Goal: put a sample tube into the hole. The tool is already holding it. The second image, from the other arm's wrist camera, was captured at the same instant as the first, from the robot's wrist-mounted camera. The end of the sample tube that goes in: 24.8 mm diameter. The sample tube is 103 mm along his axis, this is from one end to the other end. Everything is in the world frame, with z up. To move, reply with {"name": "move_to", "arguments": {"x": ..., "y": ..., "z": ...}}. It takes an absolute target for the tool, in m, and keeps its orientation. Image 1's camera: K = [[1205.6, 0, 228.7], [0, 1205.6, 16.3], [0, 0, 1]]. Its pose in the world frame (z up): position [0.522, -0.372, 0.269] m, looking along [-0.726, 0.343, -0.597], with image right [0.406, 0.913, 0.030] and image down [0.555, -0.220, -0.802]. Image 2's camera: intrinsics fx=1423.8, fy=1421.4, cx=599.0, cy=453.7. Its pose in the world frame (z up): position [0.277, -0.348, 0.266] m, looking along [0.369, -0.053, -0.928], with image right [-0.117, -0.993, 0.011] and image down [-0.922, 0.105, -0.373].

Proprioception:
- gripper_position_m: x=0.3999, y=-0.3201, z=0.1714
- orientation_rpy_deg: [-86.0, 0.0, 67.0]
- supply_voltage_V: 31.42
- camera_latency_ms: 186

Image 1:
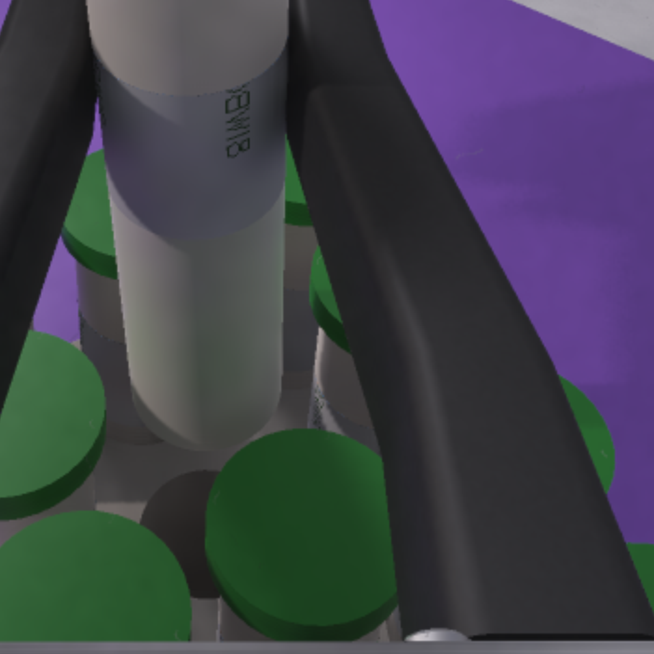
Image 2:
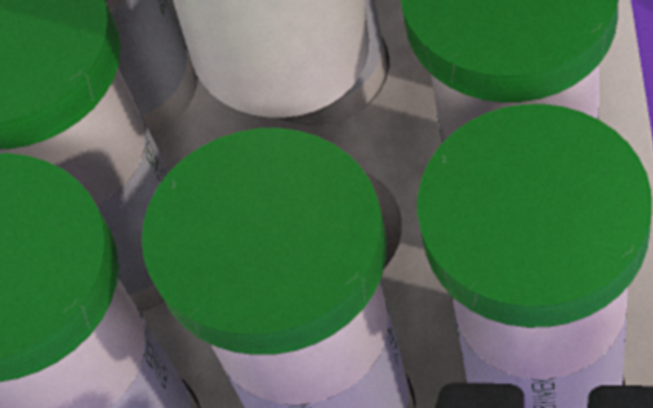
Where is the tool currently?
x=0.3999, y=-0.3201, z=0.1714

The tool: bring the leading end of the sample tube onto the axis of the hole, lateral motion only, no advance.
{"name": "move_to", "arguments": {"x": 0.3988, "y": -0.3185, "z": 0.1714}}

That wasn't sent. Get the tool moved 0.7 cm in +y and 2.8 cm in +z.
{"name": "move_to", "arguments": {"x": 0.3999, "y": -0.3131, "z": 0.1994}}
